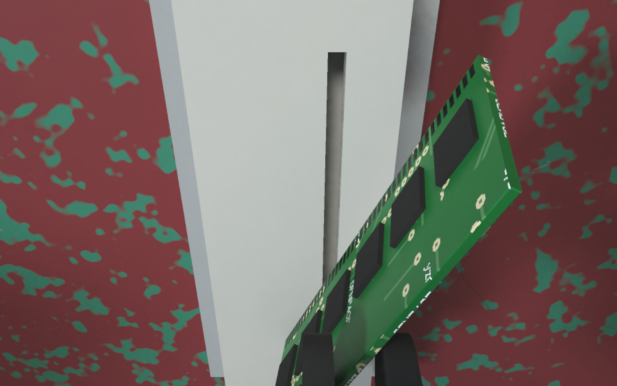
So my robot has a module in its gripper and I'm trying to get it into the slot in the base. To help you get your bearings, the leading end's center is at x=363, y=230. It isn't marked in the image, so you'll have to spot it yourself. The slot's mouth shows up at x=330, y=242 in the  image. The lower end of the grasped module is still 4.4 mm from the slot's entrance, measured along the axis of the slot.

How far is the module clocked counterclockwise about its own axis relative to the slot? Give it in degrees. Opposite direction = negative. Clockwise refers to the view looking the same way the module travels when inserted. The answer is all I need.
-23
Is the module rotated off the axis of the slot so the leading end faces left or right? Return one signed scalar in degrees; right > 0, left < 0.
+9
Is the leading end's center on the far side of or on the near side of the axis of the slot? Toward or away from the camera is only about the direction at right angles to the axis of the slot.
Near side
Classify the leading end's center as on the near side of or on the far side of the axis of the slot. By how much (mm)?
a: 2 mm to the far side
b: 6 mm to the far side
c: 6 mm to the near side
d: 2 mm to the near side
c
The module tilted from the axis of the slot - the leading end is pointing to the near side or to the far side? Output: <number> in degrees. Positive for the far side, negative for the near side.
-2
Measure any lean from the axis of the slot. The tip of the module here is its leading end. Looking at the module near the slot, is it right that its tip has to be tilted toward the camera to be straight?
No
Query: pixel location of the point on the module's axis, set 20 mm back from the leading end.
x=356, y=304
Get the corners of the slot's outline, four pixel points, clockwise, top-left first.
x=327, y=54, x=346, y=54, x=332, y=365, x=320, y=366
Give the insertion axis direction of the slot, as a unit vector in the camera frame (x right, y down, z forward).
[-0.01, -0.58, 0.81]
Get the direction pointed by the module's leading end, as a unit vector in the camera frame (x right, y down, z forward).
[0.14, -0.61, 0.78]
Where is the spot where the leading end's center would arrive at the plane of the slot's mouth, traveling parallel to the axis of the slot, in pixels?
x=361, y=217
